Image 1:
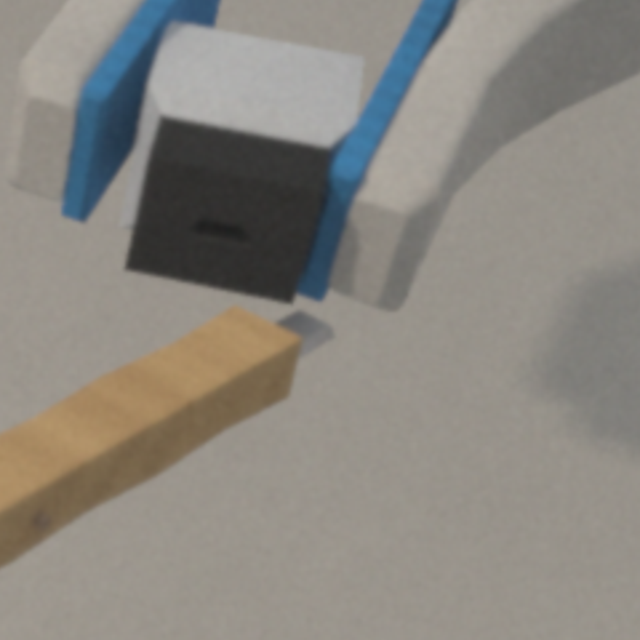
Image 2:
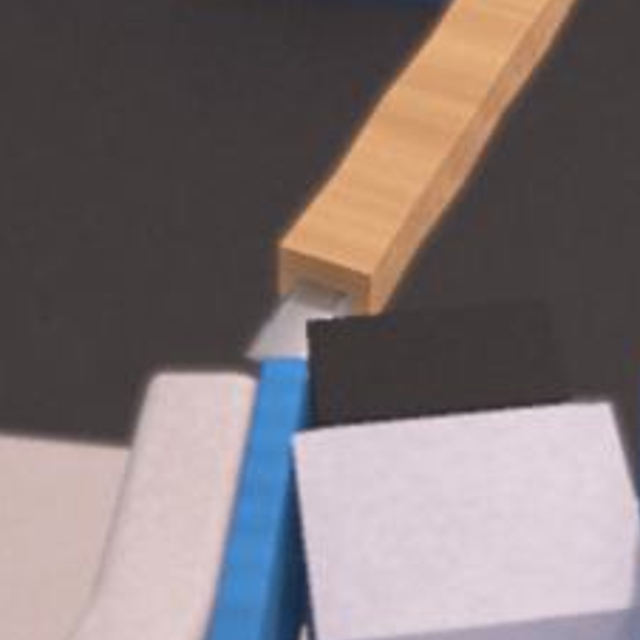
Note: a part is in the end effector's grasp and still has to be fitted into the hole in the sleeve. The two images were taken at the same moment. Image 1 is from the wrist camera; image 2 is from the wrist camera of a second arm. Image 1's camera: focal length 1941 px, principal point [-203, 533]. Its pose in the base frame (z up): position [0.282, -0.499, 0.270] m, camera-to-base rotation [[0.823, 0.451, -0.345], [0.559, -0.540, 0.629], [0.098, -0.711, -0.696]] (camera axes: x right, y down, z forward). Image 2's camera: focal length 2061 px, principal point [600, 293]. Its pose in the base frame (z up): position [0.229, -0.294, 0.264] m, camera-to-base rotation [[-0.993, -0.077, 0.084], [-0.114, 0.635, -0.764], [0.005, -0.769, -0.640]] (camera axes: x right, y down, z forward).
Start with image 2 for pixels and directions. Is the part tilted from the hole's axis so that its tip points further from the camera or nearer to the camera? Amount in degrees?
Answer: 3° nearer

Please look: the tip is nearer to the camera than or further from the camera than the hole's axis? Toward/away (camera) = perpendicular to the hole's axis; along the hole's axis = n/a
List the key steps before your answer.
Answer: Image 2: tip at [275, 362], hole at [426, 370]
Image 1: tip at [313, 321], hole at [221, 232]
Let g be the gap along the axis, d the offset away from image 2's camera, and s the offset to the right in image 2
s ≈ -8.3 mm
In image 2 it looks 2.1 mm out along the axis: 0.74 g - 0.68 d - 0.03 s = 2.1
In image 1 it looks 5.1 mm out along the axis: 0.47 g + 0.88 d - 0.1 s = 5.1
Solving: g = 4.7 mm, d = 2.4 mm
Final answer: further

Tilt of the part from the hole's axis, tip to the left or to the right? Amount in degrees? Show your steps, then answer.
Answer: Tip at [275, 362]
30 mm back along its center line: [472, 66]
If it were straight, that would be at [237, 43]
The difference has a component of 228.1 px to the right
At about 14.92 px/mm, that's 228.1 / 14.92 = 15.3 mm
Its rear end leans asin(15.3 / 30) = 31° that way, so its tip points to the left
Final answer: 31° left

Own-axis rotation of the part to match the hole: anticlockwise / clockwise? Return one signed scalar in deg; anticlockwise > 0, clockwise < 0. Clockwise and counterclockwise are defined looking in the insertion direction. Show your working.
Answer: Across its tip, its midline runs from [244, 351] to [307, 373]
Matched to the hole, that would run from [244, 352] to [307, 372]
So it's rolled about 2° anticlockwise
Final answer: -2

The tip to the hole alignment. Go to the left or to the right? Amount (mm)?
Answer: 8.3 mm right

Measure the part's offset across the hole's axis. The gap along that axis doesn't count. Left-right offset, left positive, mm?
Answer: 8.3 mm
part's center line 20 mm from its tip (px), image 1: [145, 416]
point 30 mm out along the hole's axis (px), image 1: [172, 452]
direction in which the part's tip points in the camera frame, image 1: [0.72, -0.38, 0.57]
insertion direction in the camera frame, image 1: [0.27, -0.58, 0.77]
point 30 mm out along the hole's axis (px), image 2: [364, 40]
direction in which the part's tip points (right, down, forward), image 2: [-0.33, 0.64, -0.69]
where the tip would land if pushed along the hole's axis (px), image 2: [283, 422]
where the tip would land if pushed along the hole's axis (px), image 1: [318, 290]

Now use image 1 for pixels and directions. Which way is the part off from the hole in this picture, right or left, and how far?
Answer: Right, 7.7 mm
